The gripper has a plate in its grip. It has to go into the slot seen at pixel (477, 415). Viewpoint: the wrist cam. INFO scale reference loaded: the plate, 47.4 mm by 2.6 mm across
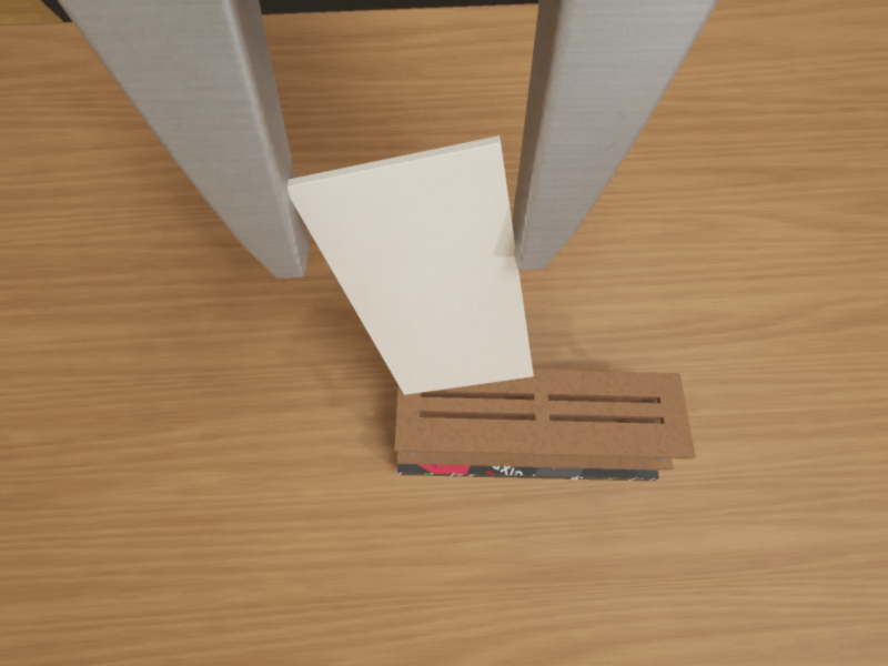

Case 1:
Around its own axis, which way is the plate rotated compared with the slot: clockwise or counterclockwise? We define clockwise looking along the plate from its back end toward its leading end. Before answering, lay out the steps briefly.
Across its leading end, its midline runs from (404, 391) to (532, 373)
Matched to the slot, that would run from (404, 387) to (533, 377)
So it's rolled about 4° counterclockwise
So: Counterclockwise
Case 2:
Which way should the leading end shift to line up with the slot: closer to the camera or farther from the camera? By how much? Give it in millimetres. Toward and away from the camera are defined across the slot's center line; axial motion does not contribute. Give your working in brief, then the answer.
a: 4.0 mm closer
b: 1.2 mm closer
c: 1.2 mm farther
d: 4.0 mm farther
Leading end at (467, 382), slot at (477, 415)
Gap along the axis ≈ 30.3 mm
Pushed straight in, it lands at (462, 408)
Its miss has a component of 2.8 px farther from the camera
Scale that way ≈ 2.32 px/mm
Offset = 2.8 / 2.32 = 1.2 mm
So: b
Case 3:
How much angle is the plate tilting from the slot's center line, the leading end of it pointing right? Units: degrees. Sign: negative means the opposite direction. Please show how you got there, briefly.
Leading end at (467, 382)
50 mm back along its center line: (438, 300)
If it were straight, that would be at (480, 319)
The difference has a component of 45.5 px left
At about 3.52 px/mm, that's 45.5 / 3.52 = 12.9 mm
Its back end leans asin(12.9 / 50) = 15° that way, so its leading end points right
So: 15
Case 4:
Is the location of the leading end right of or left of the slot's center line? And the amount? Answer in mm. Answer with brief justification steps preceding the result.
Leading end at (467, 382), slot at (477, 415)
Gap along the axis ≈ 30.3 mm
Pushed straight in, it lands at (462, 408)
Its miss has a component of 16.4 px left
Scale that way ≈ 2.43 px/mm
Offset = 16.4 / 2.43 = 6.7 mm
So: 6.7 mm left
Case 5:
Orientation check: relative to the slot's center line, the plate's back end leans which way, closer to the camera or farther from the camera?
Farther
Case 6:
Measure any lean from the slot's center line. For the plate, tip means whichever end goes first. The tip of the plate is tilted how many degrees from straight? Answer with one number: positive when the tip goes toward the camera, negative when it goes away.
+4°
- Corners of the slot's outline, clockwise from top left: (420, 410), (535, 413), (535, 420), (419, 417)
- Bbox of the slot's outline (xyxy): [419, 410, 535, 420]
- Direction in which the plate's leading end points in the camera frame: [0.20, 0.55, 0.81]
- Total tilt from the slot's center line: 16°
